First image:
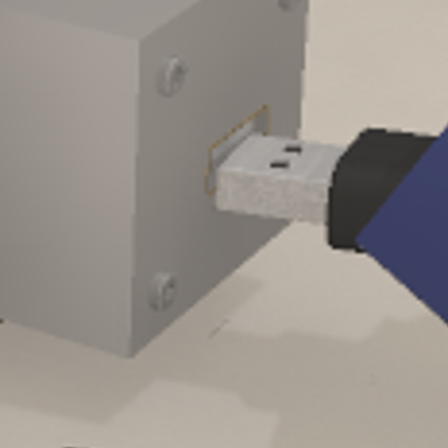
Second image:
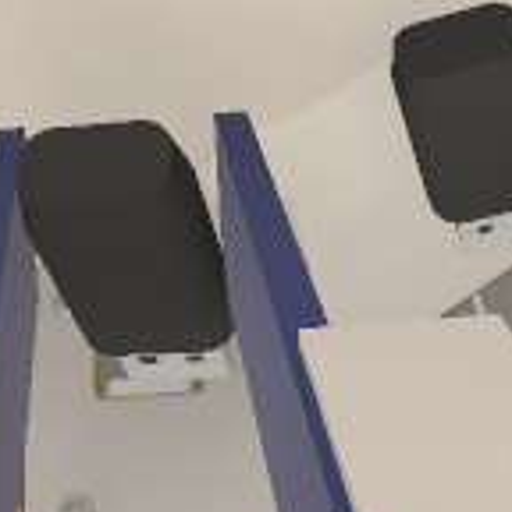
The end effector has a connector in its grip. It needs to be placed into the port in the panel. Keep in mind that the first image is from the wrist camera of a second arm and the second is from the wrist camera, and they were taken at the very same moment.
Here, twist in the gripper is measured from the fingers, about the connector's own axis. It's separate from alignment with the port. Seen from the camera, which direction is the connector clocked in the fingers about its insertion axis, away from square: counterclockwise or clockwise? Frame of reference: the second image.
clockwise
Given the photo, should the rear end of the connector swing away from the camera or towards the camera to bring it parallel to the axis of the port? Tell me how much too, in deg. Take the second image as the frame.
Away, 3°
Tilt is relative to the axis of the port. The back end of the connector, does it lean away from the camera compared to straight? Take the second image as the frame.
No
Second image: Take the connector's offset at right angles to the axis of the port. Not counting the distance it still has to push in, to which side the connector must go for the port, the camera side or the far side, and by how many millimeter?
To the camera side, 0.8 mm.
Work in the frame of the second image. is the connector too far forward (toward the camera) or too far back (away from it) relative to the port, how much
too far back, 0.8 mm
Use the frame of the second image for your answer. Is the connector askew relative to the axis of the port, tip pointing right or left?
Right
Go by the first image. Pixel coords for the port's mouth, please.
(237, 149)
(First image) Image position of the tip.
(231, 170)
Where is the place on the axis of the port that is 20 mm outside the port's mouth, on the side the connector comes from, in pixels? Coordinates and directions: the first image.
(414, 196)
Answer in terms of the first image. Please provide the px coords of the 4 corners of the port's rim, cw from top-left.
(210, 150), (266, 107), (264, 148), (208, 193)
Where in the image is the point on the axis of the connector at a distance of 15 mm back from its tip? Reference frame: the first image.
(375, 190)
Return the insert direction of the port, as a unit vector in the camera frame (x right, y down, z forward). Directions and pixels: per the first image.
[-0.82, -0.29, 0.49]
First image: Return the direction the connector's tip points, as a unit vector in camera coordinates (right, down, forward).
[-0.92, -0.17, 0.34]
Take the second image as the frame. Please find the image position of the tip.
(181, 360)
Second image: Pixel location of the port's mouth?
(148, 372)
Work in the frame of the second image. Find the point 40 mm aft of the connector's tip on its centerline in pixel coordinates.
(98, 174)
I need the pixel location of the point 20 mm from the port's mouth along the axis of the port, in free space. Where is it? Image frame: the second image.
(147, 282)
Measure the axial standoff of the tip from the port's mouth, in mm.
1.4 mm
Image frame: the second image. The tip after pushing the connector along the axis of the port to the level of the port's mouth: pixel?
(181, 366)
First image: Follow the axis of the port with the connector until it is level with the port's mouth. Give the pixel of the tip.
(219, 167)
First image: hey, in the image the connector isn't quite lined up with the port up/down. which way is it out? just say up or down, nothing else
down
